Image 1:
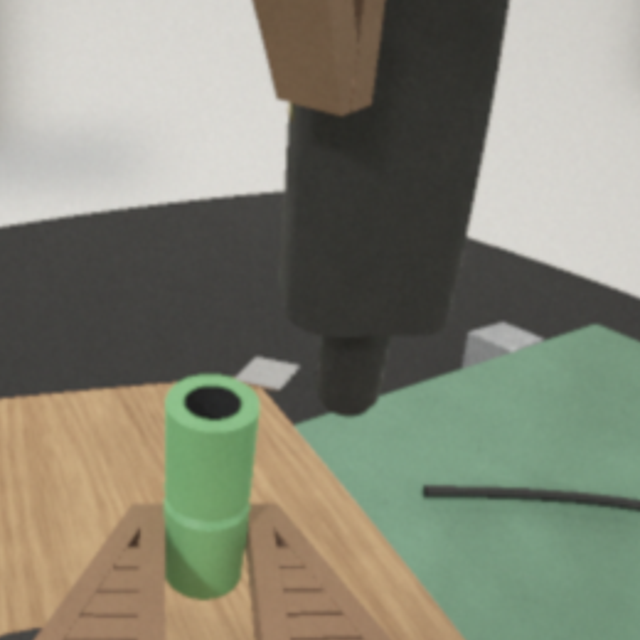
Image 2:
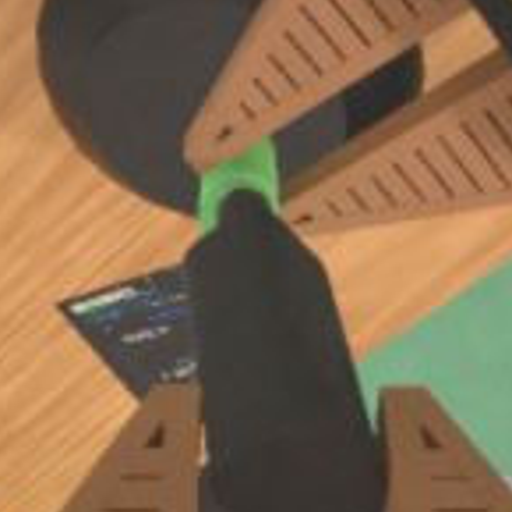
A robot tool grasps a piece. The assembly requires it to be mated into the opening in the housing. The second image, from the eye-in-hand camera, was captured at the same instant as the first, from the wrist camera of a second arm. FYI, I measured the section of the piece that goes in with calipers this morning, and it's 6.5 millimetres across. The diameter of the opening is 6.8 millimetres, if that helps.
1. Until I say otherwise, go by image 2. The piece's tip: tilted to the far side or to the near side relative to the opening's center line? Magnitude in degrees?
2 deg to the far side
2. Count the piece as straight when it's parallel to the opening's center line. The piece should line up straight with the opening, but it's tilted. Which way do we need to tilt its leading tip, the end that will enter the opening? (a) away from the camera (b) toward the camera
b
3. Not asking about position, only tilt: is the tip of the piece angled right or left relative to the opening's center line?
Left
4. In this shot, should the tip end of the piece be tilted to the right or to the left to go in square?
It should be tilted to the right.
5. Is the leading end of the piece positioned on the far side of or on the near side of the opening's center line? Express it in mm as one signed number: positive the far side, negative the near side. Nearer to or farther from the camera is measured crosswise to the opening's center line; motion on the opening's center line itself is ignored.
-15.9
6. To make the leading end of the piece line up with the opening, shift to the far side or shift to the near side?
Far side
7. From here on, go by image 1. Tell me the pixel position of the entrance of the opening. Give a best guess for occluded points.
[212, 402]
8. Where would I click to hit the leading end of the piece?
[346, 399]
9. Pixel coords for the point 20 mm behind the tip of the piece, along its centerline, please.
[372, 225]
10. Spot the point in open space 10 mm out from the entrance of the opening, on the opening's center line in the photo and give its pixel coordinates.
[216, 327]
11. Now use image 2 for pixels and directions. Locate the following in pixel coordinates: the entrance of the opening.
[240, 273]
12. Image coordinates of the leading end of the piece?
[242, 206]
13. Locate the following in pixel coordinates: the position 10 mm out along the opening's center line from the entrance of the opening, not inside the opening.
[240, 324]
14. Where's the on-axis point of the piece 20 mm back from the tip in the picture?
[264, 314]
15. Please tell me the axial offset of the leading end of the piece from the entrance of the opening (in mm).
7.9
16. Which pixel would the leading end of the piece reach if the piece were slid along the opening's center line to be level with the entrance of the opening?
[241, 168]
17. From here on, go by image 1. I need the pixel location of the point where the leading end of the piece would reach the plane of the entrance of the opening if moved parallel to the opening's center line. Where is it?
[334, 459]
